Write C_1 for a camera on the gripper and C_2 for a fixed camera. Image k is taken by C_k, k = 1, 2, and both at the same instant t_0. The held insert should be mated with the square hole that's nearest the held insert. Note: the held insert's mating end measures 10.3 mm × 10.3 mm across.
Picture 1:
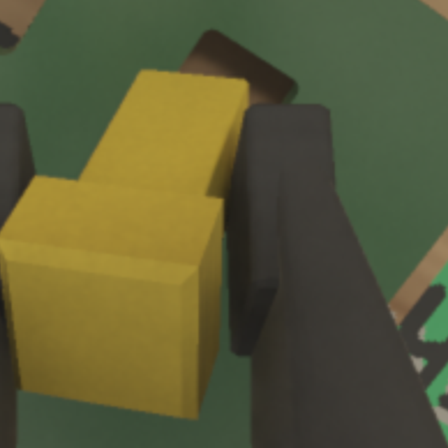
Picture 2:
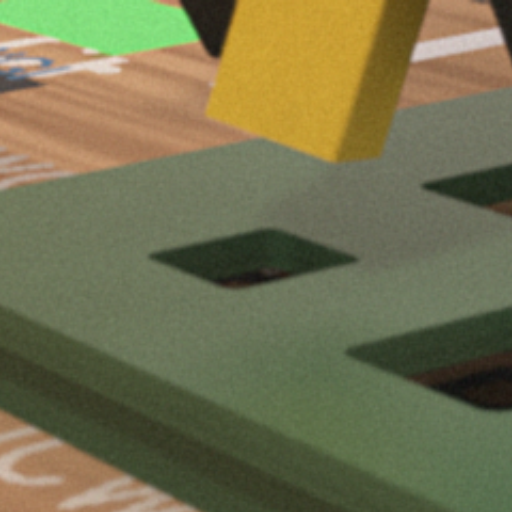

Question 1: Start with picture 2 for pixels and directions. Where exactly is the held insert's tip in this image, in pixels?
[294, 136]

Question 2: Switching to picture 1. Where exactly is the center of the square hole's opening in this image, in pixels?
[224, 101]

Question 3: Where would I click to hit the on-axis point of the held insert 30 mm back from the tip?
[104, 322]

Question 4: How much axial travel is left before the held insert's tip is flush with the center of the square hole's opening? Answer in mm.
9 mm

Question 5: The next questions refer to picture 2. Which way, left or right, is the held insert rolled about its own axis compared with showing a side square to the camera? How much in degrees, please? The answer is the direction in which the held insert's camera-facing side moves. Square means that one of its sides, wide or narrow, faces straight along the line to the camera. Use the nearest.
left, 19 degrees

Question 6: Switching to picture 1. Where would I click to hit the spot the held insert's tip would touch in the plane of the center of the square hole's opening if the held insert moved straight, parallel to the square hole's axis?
[188, 95]

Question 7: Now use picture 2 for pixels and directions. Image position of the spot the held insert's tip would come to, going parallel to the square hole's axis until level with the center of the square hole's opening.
[297, 264]

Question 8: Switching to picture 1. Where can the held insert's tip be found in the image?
[193, 123]

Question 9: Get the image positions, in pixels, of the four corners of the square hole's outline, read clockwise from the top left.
[208, 24], [303, 85], [239, 175], [145, 118]

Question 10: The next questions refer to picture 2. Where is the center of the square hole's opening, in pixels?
[252, 257]

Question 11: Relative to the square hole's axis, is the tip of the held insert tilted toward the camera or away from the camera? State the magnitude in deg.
toward, 6 degrees

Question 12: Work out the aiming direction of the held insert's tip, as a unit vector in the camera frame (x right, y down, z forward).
[-0.29, 0.91, 0.29]

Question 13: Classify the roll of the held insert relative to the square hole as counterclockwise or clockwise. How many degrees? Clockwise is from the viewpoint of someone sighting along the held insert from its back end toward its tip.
counterclockwise, 32 degrees

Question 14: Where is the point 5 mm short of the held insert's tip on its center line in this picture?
[314, 68]

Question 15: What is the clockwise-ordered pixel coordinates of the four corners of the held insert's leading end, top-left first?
[202, 114], [255, 111], [382, 157], [335, 163]

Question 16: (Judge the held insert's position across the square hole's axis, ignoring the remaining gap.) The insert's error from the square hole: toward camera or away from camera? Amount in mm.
Toward camera, 2 mm.

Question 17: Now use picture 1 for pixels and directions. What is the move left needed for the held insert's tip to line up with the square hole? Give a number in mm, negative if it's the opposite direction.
-4

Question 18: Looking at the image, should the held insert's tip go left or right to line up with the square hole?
right
